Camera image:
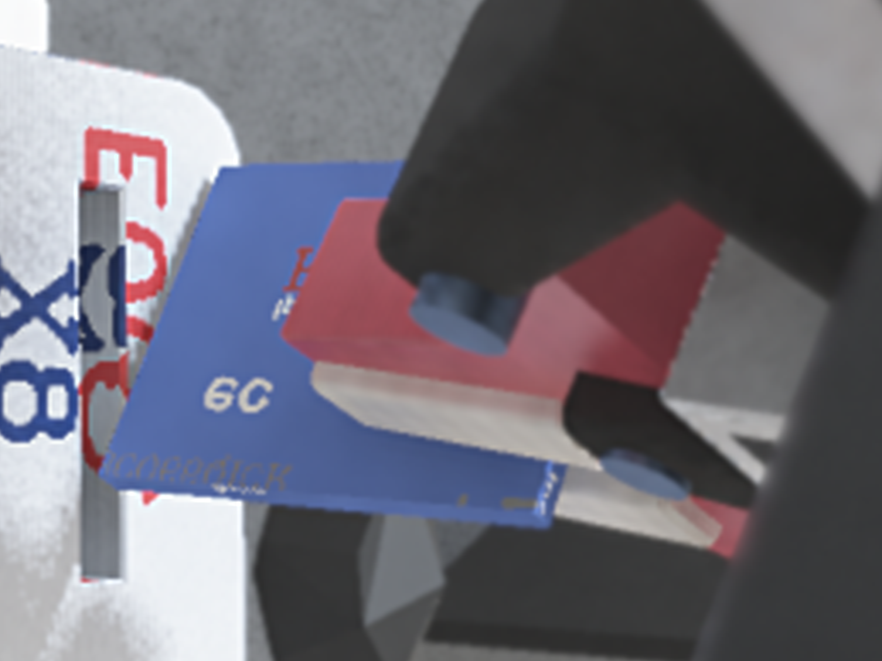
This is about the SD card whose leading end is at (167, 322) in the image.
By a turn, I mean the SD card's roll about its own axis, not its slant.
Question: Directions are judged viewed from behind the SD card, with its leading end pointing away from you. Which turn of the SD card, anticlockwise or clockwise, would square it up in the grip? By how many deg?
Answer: Anticlockwise, 3°

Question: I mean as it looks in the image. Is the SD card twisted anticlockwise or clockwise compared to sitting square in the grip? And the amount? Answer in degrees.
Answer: Clockwise, 3°

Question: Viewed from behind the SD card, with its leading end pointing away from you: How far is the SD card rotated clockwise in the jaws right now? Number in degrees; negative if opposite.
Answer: 3

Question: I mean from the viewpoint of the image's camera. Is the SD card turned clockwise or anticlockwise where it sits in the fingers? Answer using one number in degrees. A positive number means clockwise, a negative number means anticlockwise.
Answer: 3
